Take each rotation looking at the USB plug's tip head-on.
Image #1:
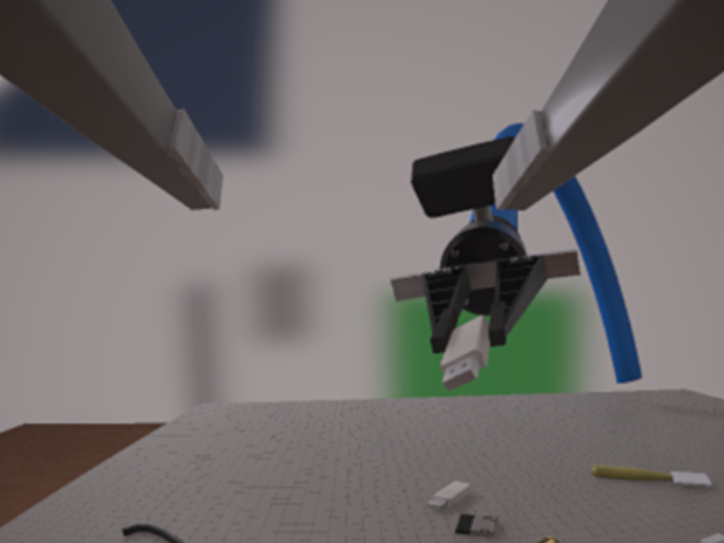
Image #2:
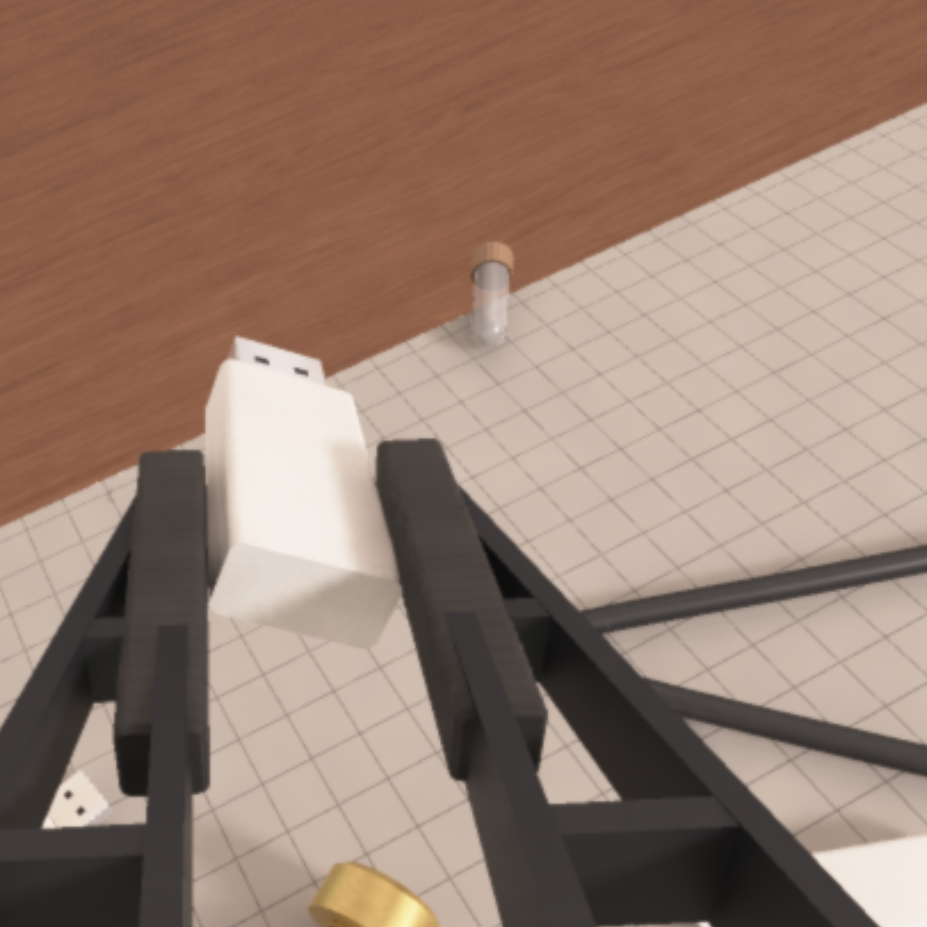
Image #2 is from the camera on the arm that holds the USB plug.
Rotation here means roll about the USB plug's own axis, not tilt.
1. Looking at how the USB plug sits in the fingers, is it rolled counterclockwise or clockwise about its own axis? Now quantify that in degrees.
counterclockwise, 20°
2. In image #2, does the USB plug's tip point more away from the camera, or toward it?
away
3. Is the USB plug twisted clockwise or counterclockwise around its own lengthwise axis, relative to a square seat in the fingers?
counterclockwise
